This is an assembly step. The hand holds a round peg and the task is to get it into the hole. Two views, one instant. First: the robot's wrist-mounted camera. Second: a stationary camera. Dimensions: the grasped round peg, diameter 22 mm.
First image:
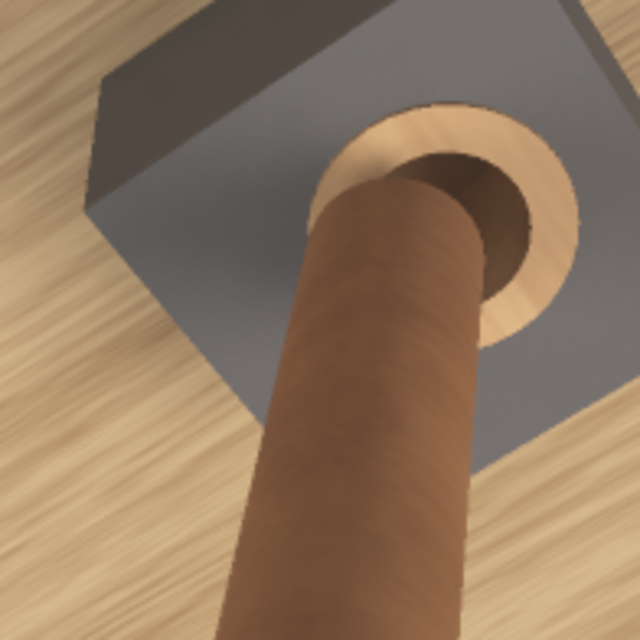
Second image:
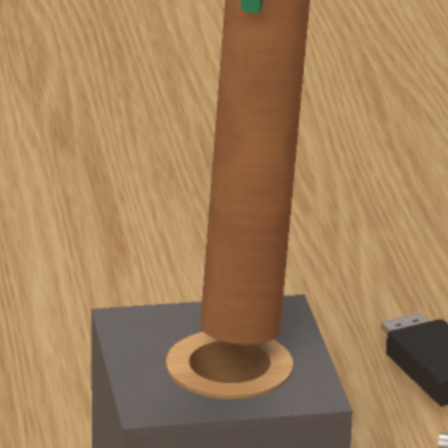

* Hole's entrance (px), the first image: (443,234)
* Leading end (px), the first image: (395,260)
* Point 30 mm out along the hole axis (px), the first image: (468,346)
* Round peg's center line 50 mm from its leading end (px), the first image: (363,475)
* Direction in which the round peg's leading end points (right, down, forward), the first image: [0.07, -0.55, 0.83]
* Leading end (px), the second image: (240,328)
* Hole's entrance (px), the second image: (229,361)
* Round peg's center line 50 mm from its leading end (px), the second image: (254,155)
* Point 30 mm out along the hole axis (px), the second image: (232,265)
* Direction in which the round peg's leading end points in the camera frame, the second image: [-0.09, 0.92, 0.37]
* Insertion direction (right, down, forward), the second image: [-0.05, 0.87, 0.49]
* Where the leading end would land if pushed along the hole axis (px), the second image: (239,350)
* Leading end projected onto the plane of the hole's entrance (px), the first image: (391,235)

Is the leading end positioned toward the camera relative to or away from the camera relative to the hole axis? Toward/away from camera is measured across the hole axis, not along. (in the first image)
Toward

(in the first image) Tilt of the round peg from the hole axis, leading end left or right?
Right

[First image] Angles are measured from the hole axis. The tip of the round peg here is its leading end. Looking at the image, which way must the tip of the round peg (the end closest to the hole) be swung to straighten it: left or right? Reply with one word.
left

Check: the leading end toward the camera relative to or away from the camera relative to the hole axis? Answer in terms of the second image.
Away

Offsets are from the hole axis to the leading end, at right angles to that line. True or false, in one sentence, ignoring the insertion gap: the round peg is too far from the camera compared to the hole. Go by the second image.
True, it is too far from the camera.
